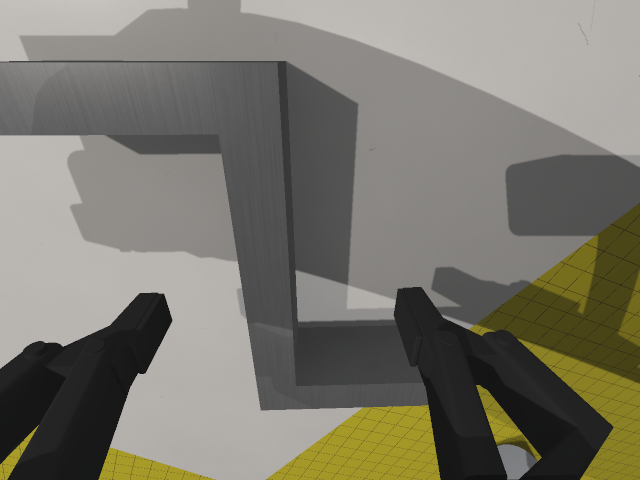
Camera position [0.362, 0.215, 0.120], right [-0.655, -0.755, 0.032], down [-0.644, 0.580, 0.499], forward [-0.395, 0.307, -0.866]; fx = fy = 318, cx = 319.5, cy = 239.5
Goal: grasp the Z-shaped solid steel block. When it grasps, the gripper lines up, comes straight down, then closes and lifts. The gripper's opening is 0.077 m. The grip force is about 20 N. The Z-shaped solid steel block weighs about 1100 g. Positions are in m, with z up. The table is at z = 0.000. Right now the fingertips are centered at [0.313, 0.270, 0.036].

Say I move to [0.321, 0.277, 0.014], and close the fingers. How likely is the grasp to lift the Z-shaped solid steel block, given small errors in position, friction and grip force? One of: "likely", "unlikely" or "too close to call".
likely

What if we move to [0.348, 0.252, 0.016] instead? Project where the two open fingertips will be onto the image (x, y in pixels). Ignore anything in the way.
[136, 178] and [367, 175]
